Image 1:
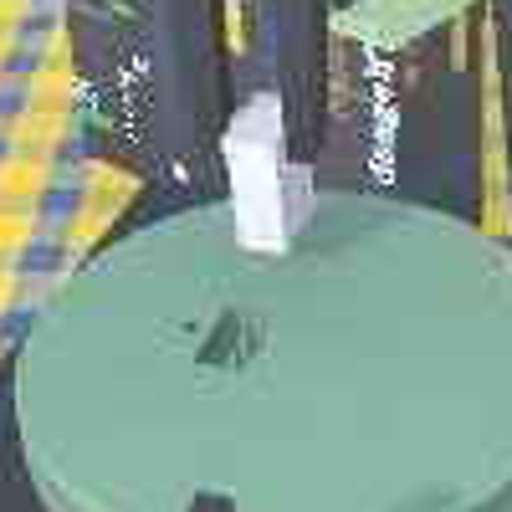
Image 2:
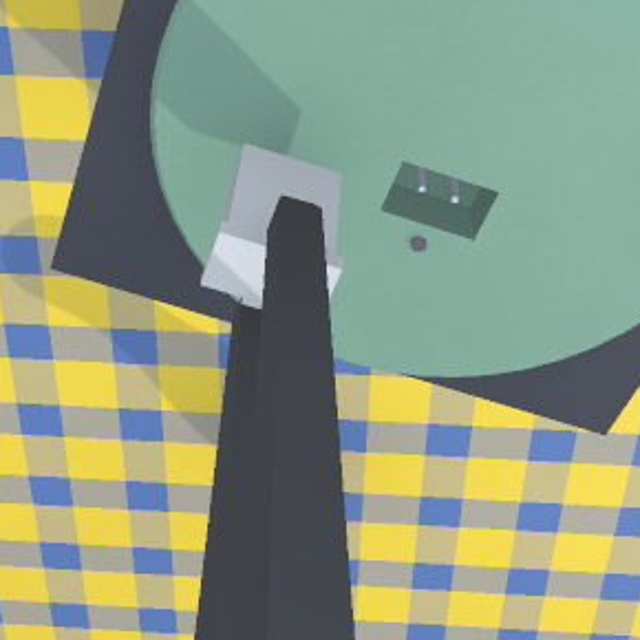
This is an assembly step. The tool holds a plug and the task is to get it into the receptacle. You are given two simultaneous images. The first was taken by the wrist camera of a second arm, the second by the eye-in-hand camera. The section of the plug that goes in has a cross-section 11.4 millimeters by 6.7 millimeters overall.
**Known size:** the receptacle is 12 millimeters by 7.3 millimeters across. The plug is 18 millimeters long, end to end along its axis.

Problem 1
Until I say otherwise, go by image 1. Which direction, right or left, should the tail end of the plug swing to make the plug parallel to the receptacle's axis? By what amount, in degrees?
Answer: Right, 2.0°
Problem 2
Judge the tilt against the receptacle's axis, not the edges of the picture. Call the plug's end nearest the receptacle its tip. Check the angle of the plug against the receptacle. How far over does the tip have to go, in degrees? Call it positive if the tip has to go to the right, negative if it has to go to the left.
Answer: -2.0°
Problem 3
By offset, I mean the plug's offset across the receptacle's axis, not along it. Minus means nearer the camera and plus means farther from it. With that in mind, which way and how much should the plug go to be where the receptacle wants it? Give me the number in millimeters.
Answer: -17 mm
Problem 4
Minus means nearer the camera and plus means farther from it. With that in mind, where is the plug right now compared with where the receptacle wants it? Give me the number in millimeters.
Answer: +17 mm
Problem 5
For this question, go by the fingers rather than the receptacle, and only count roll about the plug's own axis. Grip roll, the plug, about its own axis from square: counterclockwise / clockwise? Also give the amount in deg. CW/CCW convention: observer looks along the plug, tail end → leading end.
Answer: 0.0°
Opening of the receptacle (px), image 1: (236, 337)
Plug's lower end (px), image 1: (278, 229)
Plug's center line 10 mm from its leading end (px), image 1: (270, 167)
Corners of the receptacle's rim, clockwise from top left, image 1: (228, 304), (280, 314), (245, 372), (191, 361)
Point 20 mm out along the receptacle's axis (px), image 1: (224, 208)
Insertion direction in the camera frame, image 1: [0.03, 0.84, 0.54]
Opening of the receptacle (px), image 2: (439, 201)
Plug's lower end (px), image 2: (284, 180)
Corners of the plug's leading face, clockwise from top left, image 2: (244, 141), (341, 171), (322, 217), (227, 188)
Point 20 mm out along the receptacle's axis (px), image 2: (446, 306)
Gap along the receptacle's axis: 4 mm
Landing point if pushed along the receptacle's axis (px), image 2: (286, 161)
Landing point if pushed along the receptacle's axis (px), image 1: (280, 253)
